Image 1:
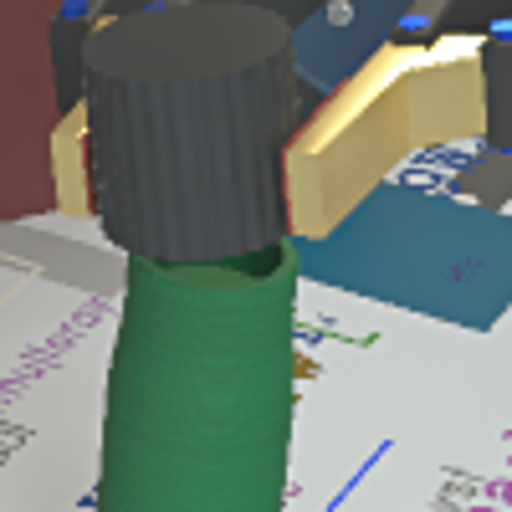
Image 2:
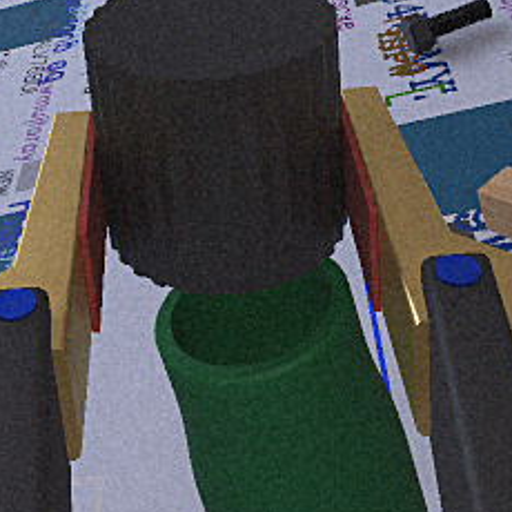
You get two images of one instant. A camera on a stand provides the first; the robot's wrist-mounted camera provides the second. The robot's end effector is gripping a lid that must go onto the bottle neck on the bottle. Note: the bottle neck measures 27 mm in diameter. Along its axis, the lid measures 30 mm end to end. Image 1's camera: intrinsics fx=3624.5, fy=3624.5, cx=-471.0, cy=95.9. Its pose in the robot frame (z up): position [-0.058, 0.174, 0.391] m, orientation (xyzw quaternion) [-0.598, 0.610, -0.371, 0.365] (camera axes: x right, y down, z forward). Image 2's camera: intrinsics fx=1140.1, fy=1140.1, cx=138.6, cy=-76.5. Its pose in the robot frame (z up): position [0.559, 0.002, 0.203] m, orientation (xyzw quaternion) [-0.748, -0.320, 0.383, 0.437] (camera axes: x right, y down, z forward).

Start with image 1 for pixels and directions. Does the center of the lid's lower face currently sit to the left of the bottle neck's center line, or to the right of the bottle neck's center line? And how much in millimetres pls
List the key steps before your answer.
Leading end at [204, 216], bottle neck at [214, 249]
Gap along the axis ≈ 9.4 mm
Pushed straight on, it lands at [199, 268]
Its miss has a component of 13.0 px left
Scale that way ≈ 6.4 px/mm
Offset = 13.0 / 6.4 = 2.0 mm
Answer: Left, 2.0 mm

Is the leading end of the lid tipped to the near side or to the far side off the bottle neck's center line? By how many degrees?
Near side, 4 degrees

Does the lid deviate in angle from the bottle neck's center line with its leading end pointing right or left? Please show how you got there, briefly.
Leading end at [204, 216]
20 mm back along its center line: [191, 100]
If it were straight, that would be at [215, 103]
The difference has a component of 24.0 px left
At about 6.56 px/mm, that's 24.0 / 6.56 = 3.7 mm
Its upper end leans asin(3.7 / 20) = 11° that way, so its leading end points right
Answer: Right

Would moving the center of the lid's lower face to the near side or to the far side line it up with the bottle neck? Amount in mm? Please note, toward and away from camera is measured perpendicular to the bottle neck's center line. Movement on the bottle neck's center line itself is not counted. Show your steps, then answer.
Image 1: leading end at [204, 216], bottle neck at [214, 249]
Image 2: leading end at [226, 218], bottle neck at [249, 305]
Let g be the gap along the axis, d the offset away from image 1's camera, and s the offset to the right in image 1
s ≈ -2.0 mm
In image 1 it looks 5.0 mm out along the axis: 0.87 g + 0.49 d = 5.0
In image 2 it looks 11.6 mm out along the axis: 0.79 g - 0.6 d - 0.13 s = 11.6
Solving: g = 9.4 mm, d = -6.5 mm
Answer: Far side, 6.5 mm

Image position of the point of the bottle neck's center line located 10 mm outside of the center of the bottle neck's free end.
[219, 195]

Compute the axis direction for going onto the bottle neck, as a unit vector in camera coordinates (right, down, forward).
[0.00, 0.89, 0.46]

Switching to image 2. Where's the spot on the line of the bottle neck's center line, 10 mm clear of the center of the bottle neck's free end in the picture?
[229, 244]

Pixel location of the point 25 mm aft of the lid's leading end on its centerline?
[211, 54]

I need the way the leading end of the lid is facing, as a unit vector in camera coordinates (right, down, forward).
[0.10, 0.93, 0.34]

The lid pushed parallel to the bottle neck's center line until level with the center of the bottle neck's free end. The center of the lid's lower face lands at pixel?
[244, 273]
